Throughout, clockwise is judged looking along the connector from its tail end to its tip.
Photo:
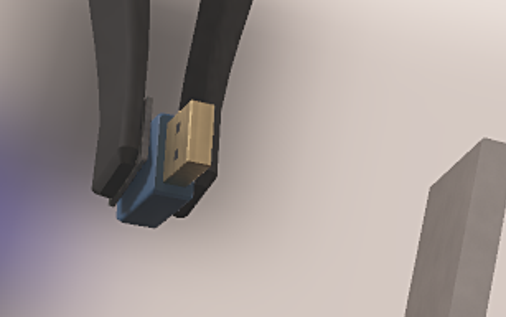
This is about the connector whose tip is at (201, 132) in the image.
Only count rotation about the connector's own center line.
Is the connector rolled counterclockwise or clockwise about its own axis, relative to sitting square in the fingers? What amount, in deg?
Clockwise, 6 degrees
